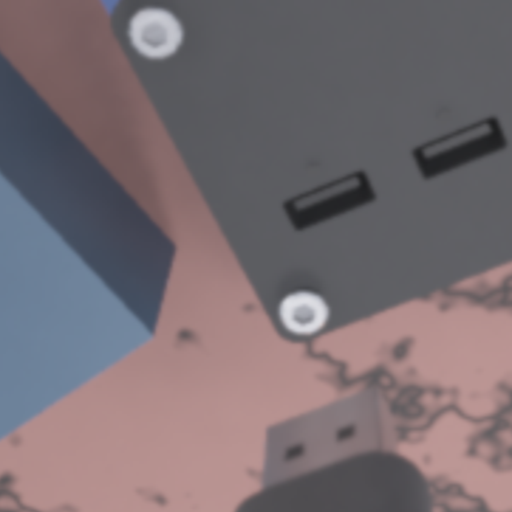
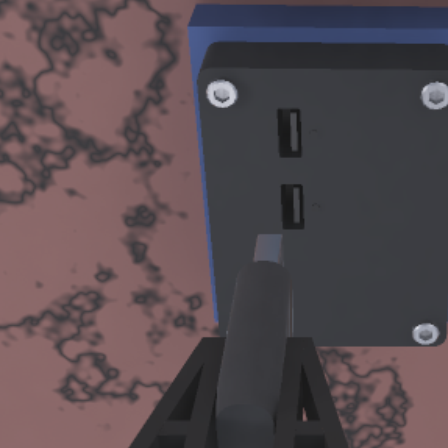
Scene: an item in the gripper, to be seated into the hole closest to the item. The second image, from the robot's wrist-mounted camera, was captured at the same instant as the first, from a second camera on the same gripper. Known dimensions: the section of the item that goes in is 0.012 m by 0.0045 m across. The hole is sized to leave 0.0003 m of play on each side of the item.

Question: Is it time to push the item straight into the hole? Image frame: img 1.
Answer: Yes. It's lined up and straight, so push it straight in.
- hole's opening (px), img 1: (329, 201)
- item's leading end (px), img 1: (329, 422)
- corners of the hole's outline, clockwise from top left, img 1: (280, 202), (363, 169), (378, 199), (296, 232)
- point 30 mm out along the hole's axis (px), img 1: (330, 316)
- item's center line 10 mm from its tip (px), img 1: (330, 492)
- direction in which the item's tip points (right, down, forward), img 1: [0.00, -0.34, 0.94]
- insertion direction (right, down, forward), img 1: [0.00, -0.34, 0.94]
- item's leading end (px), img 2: (271, 260)
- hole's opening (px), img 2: (289, 133)
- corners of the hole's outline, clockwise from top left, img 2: (276, 108), (300, 108), (302, 158), (279, 157)
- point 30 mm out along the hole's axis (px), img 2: (279, 205)
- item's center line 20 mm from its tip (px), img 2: (261, 331)
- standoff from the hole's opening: 49 mm
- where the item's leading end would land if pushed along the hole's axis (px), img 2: (289, 132)
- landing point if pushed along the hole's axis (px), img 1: (328, 201)
